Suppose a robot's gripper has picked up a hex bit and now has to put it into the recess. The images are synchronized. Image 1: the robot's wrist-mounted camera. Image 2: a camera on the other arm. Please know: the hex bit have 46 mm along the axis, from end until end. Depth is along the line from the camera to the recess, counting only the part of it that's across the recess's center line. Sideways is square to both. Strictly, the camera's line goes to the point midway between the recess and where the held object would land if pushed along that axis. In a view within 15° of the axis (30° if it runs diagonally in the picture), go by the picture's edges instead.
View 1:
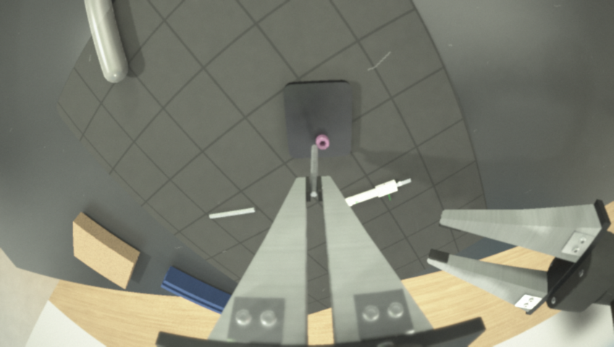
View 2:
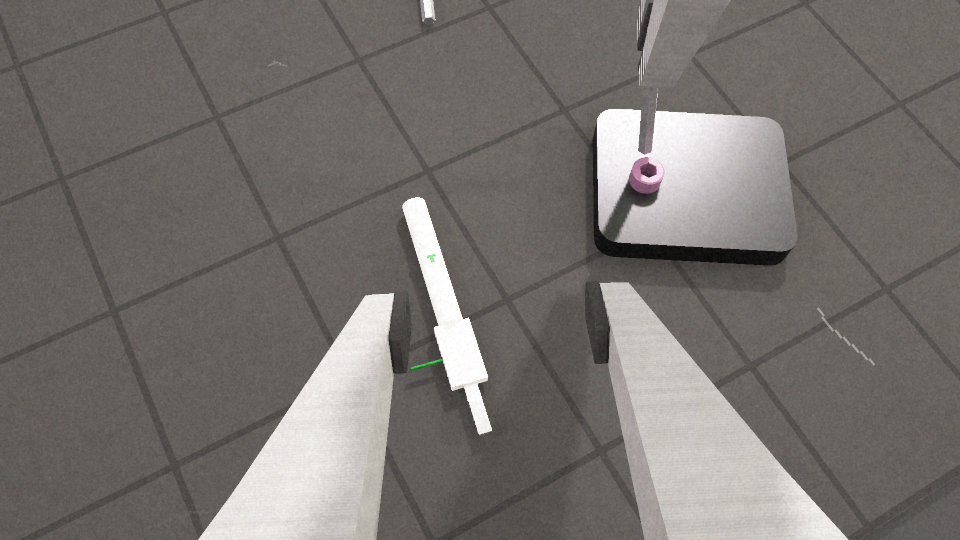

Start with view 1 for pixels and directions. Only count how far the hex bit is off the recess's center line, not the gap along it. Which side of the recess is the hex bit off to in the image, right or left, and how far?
Left, 6 mm

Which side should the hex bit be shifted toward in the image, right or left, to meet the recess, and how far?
Right, 6 mm

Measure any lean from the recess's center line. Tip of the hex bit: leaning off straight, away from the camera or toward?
Toward

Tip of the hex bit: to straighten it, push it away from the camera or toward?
Away

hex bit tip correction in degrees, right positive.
-3

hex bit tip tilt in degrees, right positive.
3

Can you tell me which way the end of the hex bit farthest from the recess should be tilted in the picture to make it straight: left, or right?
Right

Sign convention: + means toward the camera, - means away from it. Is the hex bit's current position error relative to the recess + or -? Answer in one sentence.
The error is -.

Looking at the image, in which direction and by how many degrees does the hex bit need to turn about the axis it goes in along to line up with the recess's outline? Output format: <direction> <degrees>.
counterclockwise 10

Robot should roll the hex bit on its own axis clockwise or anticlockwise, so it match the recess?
anticlockwise

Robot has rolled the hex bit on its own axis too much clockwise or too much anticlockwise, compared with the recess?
clockwise
